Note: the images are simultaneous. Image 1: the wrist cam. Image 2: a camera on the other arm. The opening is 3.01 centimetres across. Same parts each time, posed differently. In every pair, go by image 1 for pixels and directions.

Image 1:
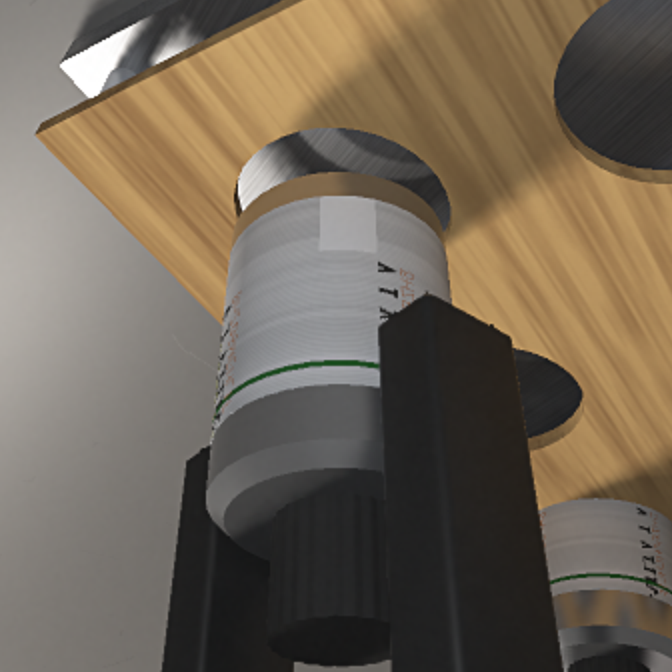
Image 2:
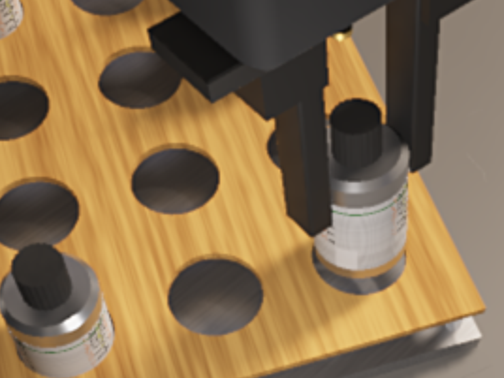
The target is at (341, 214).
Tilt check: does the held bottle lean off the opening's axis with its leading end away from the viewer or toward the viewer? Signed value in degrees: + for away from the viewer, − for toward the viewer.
-3
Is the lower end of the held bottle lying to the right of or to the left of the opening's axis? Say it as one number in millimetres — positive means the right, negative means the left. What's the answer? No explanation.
0.1
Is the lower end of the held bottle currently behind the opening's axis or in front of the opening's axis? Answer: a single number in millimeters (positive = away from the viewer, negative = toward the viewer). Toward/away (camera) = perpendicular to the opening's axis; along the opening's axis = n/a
0.1

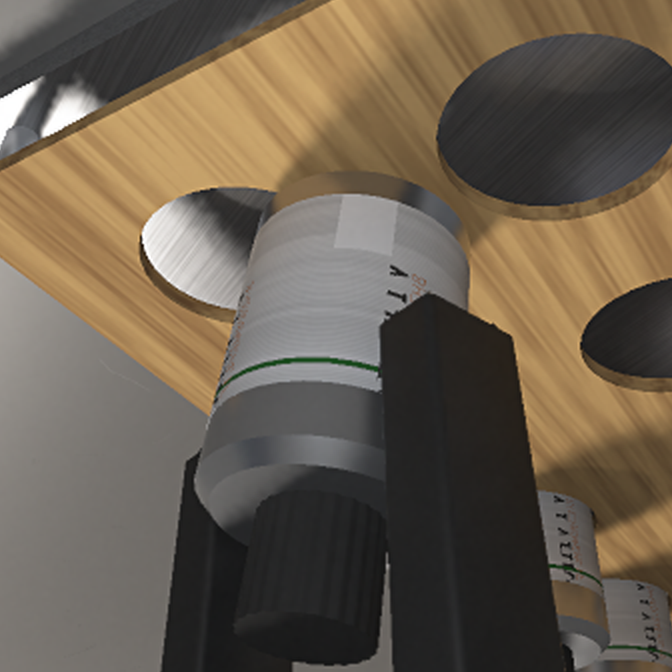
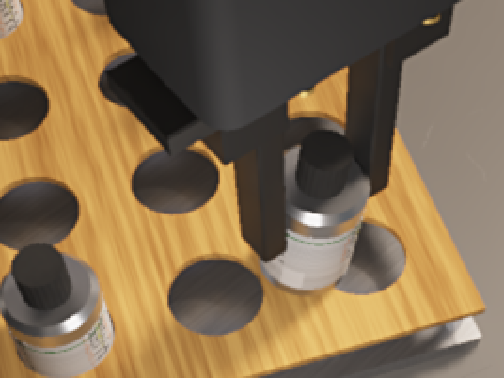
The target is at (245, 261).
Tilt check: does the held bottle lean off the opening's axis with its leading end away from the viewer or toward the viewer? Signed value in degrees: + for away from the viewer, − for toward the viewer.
-1
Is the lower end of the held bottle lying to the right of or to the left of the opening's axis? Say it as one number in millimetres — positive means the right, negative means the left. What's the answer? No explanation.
16.0
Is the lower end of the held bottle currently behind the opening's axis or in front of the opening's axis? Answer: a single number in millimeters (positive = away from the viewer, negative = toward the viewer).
-8.8
